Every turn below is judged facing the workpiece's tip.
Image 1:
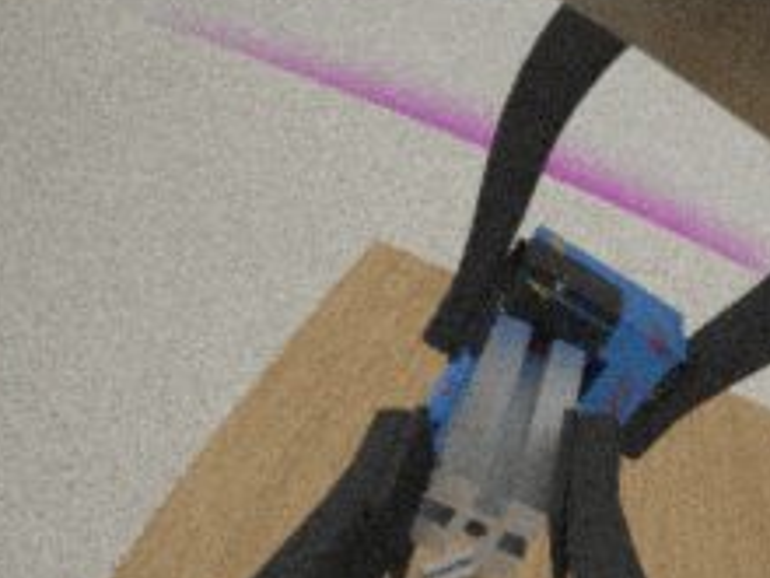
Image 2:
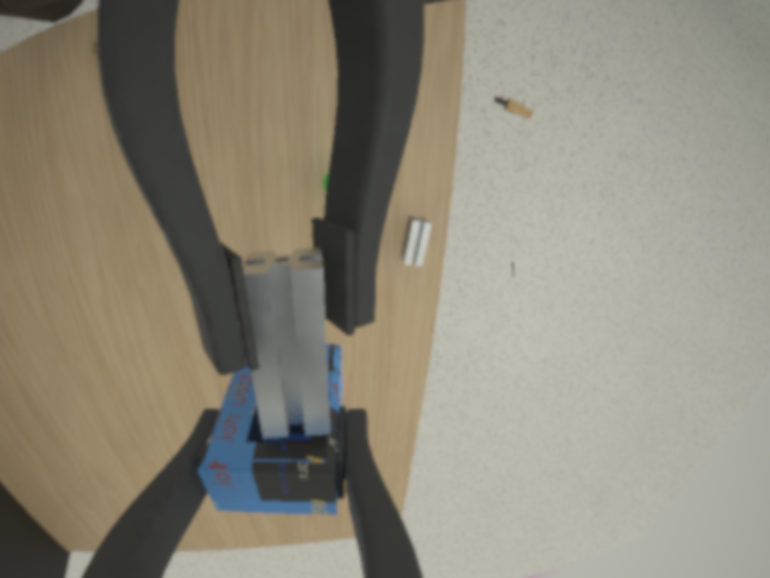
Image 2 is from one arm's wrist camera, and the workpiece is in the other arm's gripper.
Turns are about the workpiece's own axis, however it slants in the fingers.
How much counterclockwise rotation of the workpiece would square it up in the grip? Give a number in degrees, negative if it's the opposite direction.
-27.8
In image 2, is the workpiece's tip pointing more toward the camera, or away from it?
Away
